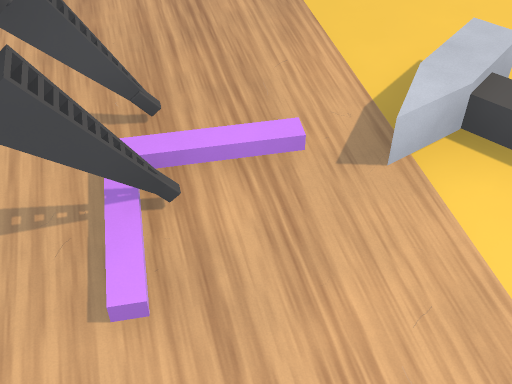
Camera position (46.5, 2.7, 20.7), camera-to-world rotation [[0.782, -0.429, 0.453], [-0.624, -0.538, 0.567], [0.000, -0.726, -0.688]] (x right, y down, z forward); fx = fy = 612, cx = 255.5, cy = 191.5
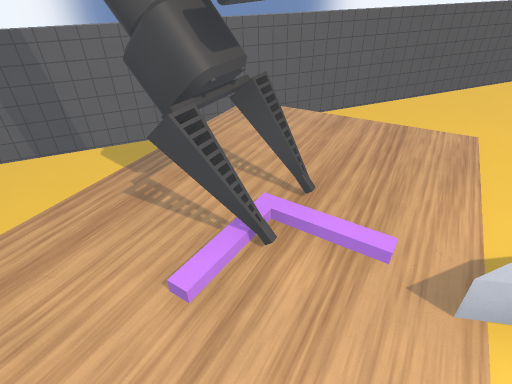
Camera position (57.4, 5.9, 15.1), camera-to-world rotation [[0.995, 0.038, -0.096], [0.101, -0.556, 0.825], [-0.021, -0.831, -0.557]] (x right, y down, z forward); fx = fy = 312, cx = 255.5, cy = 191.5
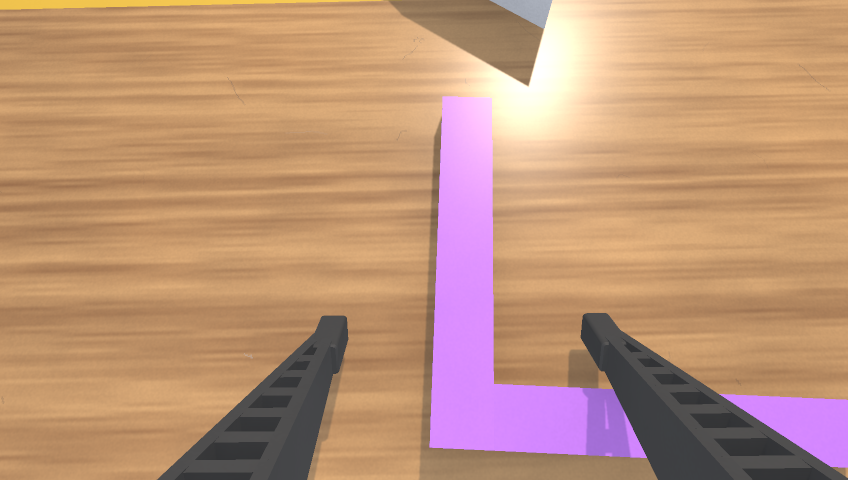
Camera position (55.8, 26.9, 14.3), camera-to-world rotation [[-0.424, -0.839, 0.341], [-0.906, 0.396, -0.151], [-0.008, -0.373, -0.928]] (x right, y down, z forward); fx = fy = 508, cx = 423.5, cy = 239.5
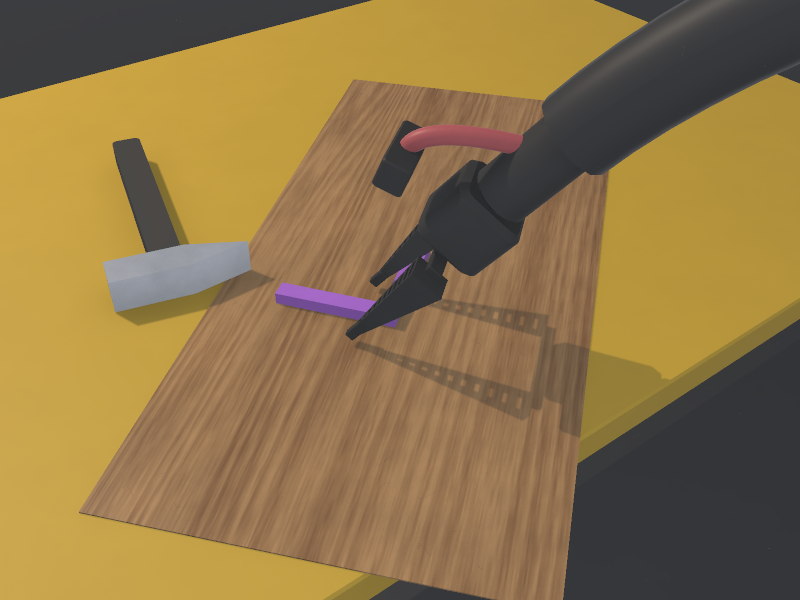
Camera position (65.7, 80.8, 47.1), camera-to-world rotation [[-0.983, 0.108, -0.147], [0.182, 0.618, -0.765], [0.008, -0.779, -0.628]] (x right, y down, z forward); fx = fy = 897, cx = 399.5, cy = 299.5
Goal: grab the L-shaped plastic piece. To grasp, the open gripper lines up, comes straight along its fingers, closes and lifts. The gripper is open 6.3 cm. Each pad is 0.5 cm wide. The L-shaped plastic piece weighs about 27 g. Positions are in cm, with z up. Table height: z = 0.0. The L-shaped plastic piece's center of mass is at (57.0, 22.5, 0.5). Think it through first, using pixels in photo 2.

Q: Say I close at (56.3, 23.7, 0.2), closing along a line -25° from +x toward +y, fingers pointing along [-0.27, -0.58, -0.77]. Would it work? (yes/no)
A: Open fingertips: (233, 213) and (308, 240)
Their height above the table: 0.2 cm
Way in: a finger hits the L-shaped plastic piece at (323, 225).
Answer: no
